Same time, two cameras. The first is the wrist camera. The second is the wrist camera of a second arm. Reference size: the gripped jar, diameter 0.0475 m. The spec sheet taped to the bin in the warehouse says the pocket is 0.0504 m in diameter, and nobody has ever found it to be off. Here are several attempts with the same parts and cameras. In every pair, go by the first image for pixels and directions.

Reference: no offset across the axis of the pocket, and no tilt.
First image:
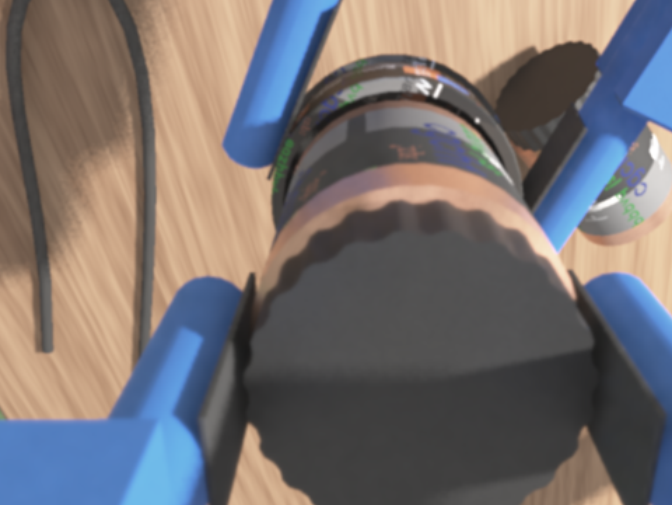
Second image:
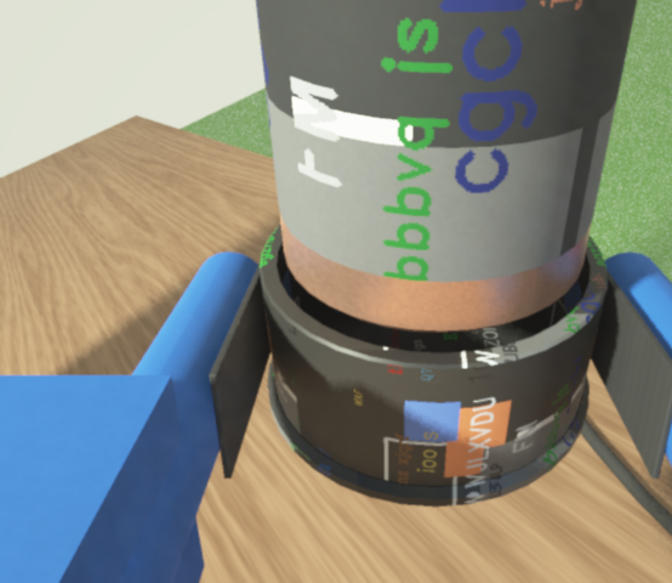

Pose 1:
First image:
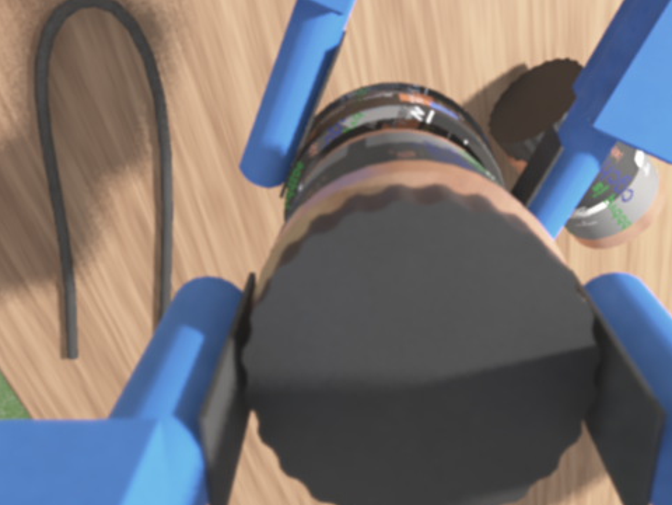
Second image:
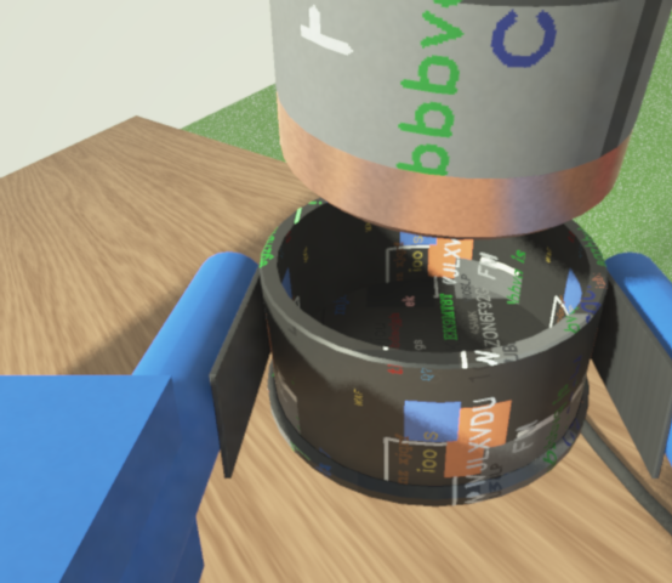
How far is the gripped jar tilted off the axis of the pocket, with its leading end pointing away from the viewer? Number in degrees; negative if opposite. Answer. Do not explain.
+6
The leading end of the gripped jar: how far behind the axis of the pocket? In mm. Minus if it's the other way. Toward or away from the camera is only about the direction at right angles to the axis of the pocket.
-2.6
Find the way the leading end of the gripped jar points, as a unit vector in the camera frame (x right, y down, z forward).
[0.01, -0.32, 0.95]
